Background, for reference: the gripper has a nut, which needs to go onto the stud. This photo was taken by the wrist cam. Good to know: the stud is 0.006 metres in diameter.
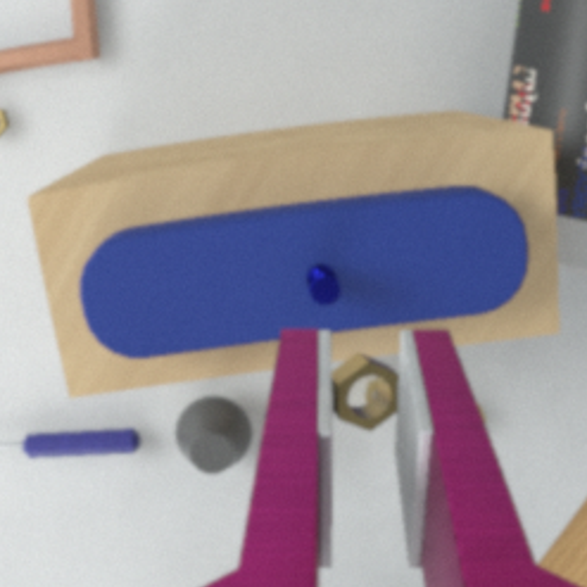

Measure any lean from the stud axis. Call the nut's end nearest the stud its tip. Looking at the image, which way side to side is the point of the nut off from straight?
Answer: Left

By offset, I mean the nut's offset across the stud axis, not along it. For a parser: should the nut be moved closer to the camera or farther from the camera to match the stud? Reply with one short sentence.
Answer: It should be moved closer to the camera.

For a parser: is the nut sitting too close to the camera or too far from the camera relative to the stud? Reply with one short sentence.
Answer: It is too far from the camera.
